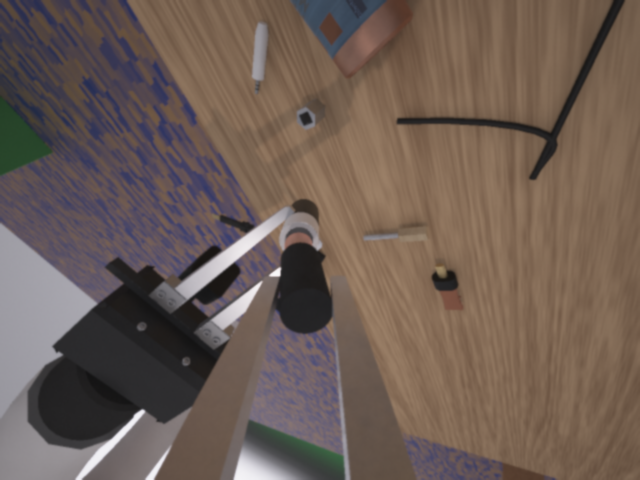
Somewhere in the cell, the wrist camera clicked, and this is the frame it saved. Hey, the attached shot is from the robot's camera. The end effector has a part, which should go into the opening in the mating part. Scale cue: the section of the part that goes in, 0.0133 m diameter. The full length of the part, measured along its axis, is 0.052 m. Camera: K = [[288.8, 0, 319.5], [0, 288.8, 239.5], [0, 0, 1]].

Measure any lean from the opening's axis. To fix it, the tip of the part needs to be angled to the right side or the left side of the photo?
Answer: It needs to be angled to the right side.
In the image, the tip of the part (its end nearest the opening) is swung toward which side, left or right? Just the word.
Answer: left
